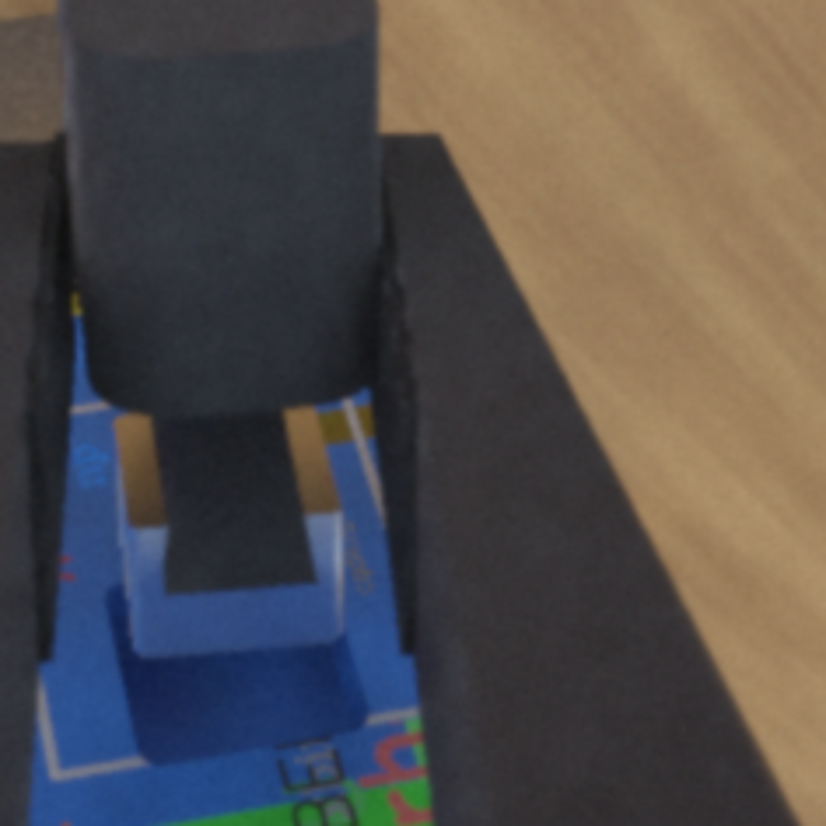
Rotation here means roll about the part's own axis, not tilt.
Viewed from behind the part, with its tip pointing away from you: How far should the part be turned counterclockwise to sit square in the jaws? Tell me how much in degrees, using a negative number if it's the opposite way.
-6

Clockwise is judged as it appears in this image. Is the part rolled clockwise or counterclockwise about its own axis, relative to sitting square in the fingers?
counterclockwise
